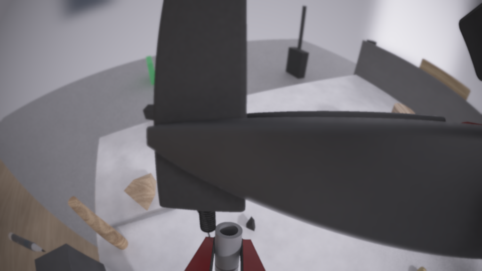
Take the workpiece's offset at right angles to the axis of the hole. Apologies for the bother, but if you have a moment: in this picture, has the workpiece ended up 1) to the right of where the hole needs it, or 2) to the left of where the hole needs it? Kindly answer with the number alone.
2

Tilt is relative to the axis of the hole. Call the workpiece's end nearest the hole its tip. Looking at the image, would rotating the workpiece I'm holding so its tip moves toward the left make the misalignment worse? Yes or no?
No

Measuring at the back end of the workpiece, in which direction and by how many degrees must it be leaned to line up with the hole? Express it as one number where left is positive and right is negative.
-2°

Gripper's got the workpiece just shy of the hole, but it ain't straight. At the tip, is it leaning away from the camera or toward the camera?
Away

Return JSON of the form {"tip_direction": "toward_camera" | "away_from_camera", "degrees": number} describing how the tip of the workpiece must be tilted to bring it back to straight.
{"tip_direction": "toward_camera", "degrees": 4}

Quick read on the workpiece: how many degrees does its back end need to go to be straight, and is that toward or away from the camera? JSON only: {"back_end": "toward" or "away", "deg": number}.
{"back_end": "away", "deg": 4}
